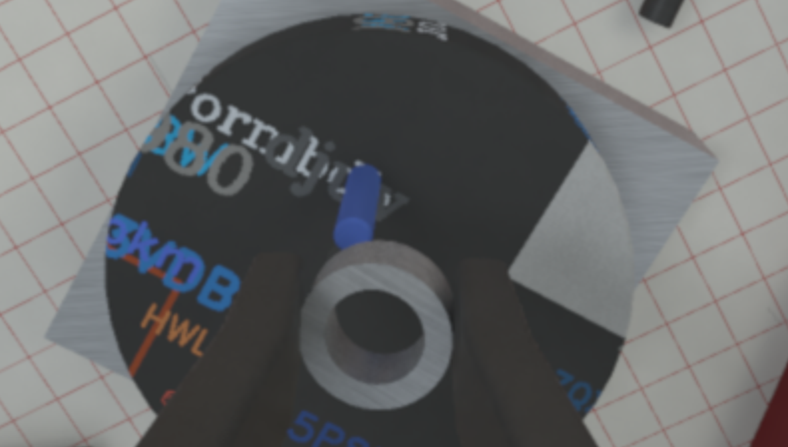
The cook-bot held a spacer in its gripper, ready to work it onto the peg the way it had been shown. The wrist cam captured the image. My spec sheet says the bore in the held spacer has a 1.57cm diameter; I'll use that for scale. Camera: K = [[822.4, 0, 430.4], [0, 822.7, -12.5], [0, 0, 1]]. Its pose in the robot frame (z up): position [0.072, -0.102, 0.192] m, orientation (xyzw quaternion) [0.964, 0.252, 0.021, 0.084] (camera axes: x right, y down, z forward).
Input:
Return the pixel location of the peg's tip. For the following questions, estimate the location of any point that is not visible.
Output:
(352, 237)

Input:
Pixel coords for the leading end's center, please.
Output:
(382, 309)

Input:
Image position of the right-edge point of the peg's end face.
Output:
(368, 239)

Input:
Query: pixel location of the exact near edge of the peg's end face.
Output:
(354, 222)

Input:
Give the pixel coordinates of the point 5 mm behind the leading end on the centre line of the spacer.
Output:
(377, 325)

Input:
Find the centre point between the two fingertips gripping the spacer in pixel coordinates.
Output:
(378, 308)

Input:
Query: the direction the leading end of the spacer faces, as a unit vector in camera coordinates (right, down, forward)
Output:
[0.09, -0.13, 0.99]

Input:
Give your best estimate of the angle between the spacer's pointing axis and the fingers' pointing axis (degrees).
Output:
12.8°

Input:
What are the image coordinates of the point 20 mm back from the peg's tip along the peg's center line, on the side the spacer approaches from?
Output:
(340, 300)

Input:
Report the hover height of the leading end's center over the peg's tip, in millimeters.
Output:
9 mm

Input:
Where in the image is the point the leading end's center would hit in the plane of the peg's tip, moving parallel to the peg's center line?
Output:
(385, 280)

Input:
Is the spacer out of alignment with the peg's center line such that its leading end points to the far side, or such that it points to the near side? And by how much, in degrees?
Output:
far side, 1.7°

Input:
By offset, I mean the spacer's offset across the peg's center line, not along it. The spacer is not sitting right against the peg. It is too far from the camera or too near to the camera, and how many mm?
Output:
Too far from the camera, by 7 mm.

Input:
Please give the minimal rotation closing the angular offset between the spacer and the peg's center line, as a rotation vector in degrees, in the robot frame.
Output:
[0, 6, 0]

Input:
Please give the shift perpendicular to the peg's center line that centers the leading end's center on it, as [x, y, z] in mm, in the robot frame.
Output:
[-8.8, 4.4, 0.0]

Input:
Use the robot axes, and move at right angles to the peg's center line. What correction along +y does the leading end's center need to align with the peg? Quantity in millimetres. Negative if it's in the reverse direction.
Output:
4

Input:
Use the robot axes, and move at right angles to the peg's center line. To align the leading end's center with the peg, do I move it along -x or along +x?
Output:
-x

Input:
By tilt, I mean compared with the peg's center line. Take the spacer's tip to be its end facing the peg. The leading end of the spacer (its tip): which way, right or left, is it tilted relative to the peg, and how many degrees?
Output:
Right, 5.4°

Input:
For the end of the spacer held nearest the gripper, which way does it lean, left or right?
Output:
left

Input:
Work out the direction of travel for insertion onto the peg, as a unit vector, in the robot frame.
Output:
[0.00, 0.00, -1.00]

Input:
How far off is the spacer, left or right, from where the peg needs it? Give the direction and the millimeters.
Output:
7 mm right
